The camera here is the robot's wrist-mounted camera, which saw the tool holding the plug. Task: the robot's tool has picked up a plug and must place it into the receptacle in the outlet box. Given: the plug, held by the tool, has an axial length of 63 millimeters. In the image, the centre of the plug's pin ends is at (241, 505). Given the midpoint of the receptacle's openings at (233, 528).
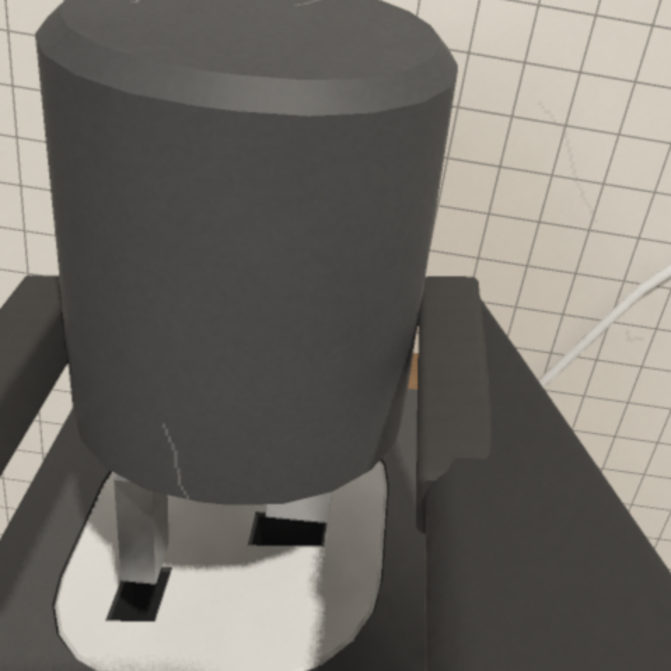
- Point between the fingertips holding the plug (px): (253, 300)
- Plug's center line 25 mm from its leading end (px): (246, 349)
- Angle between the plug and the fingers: 89.5 degrees
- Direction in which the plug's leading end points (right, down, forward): [-0.13, 0.84, 0.53]
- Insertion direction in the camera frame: [0.00, 0.84, 0.54]
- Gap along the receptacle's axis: 5.0 mm
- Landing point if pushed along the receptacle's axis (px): (245, 532)
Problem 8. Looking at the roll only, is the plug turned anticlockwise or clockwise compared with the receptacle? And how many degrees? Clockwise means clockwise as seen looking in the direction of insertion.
0.7 degrees anticlockwise
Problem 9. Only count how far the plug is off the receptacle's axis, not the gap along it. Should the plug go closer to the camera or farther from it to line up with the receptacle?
Farther
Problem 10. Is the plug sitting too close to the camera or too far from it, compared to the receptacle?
Too close
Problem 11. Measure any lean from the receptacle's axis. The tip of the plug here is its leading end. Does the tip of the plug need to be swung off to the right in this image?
Yes.
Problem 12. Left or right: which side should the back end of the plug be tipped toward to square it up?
Left
